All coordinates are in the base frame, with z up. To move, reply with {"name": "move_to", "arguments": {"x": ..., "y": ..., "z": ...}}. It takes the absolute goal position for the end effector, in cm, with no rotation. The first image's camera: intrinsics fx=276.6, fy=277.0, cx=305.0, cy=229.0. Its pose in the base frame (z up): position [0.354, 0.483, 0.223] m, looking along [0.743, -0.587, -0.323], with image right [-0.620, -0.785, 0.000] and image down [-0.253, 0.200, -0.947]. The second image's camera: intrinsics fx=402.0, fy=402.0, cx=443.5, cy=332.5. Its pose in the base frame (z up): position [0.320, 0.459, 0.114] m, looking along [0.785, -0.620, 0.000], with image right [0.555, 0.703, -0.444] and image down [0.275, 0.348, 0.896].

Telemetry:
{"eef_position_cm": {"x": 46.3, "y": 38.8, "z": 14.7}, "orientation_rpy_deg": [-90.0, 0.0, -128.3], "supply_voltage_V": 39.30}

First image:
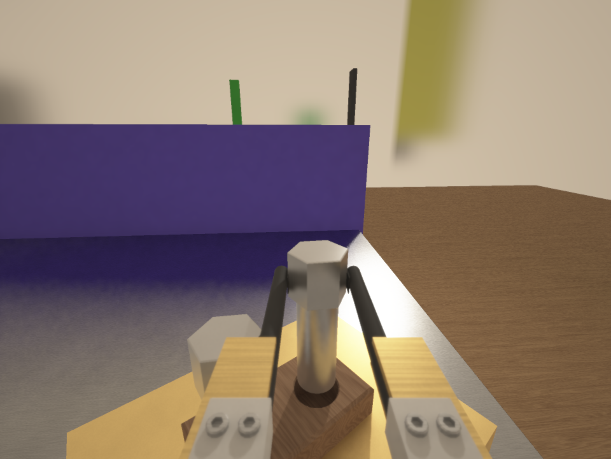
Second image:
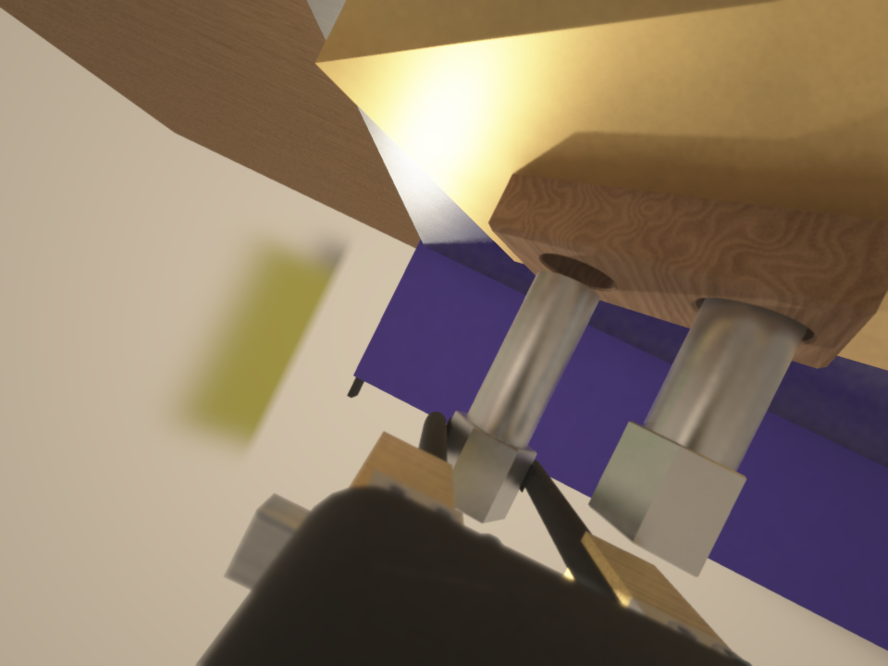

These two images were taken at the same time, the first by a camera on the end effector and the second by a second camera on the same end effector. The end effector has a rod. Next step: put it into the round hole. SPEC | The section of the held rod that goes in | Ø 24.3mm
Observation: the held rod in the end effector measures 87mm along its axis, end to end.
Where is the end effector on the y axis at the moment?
38.8 cm
